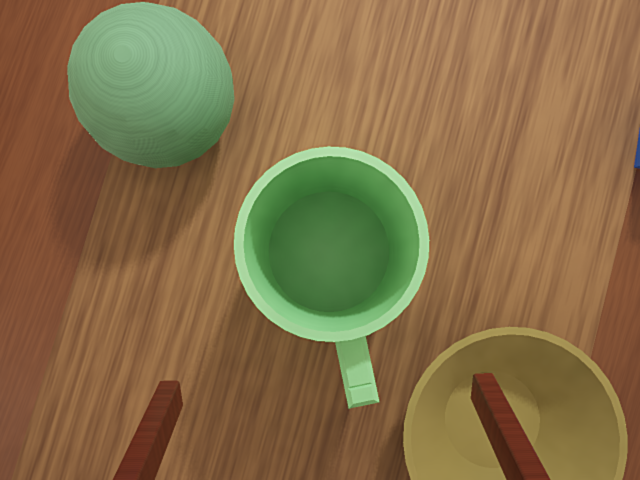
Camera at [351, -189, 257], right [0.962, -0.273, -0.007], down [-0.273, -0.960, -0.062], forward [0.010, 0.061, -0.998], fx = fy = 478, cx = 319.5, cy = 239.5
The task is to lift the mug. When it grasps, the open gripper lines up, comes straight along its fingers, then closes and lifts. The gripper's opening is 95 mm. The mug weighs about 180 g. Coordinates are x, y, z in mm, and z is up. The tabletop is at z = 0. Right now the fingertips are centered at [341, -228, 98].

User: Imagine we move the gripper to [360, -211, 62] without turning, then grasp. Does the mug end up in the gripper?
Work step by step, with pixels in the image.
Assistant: Open fingertips: [240, 317] and [475, 311]
Their height above the table: 62 mm
Way in: clear.
The fingers overlap it by 23 mm from their tips.
Width at the pads: 32 mm
Once gripped, the pads press on it head-on.
Weight: about 180 g
Center of mass: [332, 262]
The pads can hold that.
Answer: Yes
